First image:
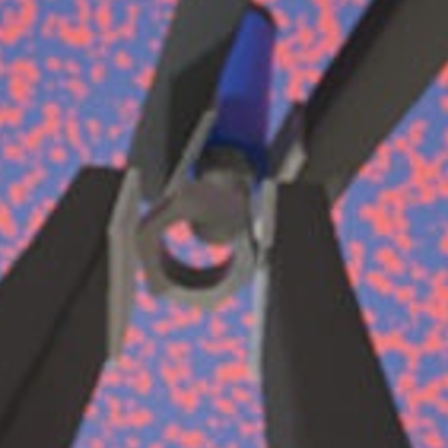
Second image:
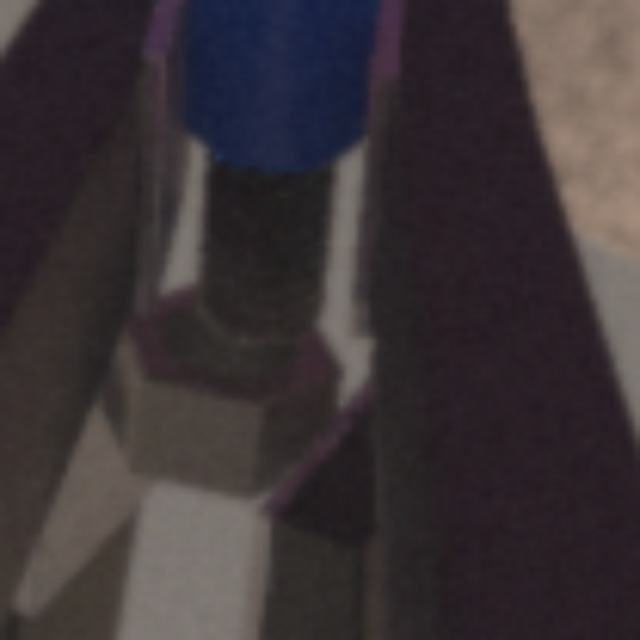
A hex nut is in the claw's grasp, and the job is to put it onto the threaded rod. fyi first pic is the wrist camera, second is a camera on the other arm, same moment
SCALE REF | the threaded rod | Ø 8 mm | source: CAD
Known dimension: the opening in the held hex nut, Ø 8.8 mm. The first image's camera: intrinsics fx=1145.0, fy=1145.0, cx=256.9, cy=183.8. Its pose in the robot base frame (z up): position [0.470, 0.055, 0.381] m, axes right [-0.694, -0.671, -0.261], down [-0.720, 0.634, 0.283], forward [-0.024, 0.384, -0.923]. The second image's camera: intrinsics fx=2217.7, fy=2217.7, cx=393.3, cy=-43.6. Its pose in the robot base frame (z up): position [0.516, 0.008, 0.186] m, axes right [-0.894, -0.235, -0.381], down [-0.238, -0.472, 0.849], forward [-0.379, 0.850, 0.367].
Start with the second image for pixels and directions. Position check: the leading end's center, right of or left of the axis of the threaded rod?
Left
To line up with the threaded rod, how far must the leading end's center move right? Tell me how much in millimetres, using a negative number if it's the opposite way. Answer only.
+1.7
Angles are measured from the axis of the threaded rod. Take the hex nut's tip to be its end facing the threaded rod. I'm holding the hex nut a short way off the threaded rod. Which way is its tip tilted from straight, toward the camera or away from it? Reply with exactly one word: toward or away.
away
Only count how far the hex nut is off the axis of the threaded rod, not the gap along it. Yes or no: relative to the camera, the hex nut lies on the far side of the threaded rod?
Yes
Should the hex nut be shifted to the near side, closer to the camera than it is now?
Yes
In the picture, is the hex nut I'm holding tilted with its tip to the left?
No
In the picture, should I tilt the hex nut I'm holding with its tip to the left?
Yes
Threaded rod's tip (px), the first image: (218, 221)
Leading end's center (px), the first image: (200, 232)
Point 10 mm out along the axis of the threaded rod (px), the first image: (211, 266)
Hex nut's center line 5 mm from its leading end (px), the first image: (197, 249)
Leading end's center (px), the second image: (228, 337)
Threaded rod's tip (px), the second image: (259, 308)
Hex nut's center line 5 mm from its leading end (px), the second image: (218, 407)
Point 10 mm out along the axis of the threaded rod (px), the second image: (248, 437)
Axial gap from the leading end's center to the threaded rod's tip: 2.9 mm
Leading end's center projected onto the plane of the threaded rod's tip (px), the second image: (231, 298)
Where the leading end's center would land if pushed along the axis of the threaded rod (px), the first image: (202, 220)
